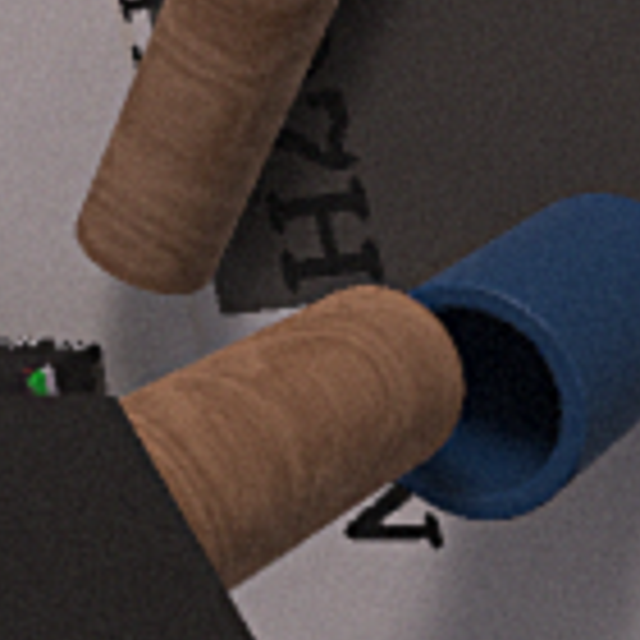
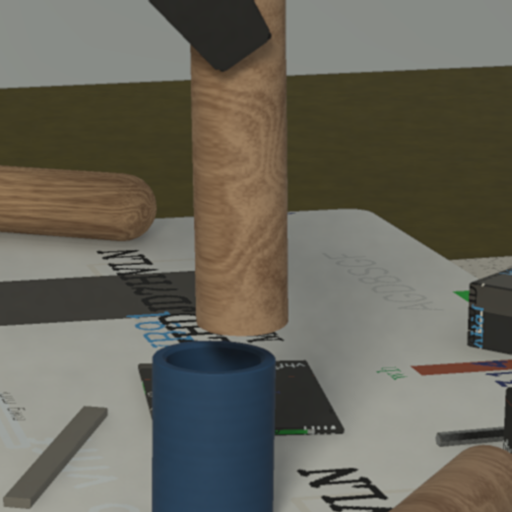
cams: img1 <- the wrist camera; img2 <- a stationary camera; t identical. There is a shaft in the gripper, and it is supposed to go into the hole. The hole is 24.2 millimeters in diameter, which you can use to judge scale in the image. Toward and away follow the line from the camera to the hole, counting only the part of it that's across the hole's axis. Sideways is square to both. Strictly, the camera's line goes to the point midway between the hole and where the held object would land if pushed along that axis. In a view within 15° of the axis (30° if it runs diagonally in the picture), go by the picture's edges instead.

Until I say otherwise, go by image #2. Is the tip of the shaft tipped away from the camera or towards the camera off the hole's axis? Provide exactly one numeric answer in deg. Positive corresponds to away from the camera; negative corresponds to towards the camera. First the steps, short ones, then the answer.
If it were straight, the shaft would be seen about 75° from end-on
It's seen about 71° from end-on
Its tail end leans 75 - 71 = 4° towards the camera, so its tip points away from the camera
So: +4
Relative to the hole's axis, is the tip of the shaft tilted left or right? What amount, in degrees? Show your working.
Tip at (242, 320)
50 mm back along its center line: (239, 124)
If it were straight, that would be at (244, 122)
The difference has a component of 5.4 px left
At about 4.15 px/mm, that's 5.4 / 4.15 = 1.3 mm
Its tail end leans asin(1.3 / 50) = 1° that way, so its tip points right
So: 1° right
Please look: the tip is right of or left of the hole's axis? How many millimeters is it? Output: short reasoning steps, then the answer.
Tip at (242, 320), hole at (213, 356)
Gap along the axis ≈ 11.1 mm
Pushed straight in, it lands at (241, 363)
Its miss has a component of 28.0 px right
Scale that way ≈ 3.99 px/mm
Offset = 28.0 / 3.99 = 7.0 mm
So: 7.0 mm right
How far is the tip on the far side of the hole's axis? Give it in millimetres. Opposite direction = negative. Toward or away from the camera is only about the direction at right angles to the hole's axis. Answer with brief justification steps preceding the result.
Image #2: tip at (242, 320), hole at (213, 356)
Image #1: tip at (375, 378), hole at (466, 404)
Let g be the gap along the axis, d the offset away from image #2's camera, and s the offset to the right in image #2
s ≈ 7.0 mm
In image #2 it looks 9.0 mm out along the axis: 0.96 g + 0.28 d = 9.0
In image #1 it looks -9.0 mm across the axis (down is positive): 0.72 d - 0.7 s = -9.0
Solving: g = 11.0 mm, d = -5.7 mm
So: -5.7
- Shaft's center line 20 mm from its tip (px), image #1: (298, 423)
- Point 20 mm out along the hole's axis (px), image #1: (392, 459)
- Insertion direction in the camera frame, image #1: [0.59, -0.33, 0.74]
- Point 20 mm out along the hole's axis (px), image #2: (214, 280)
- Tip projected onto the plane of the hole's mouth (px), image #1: (416, 351)
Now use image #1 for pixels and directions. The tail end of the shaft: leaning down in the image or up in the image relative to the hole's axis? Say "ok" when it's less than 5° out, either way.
ok
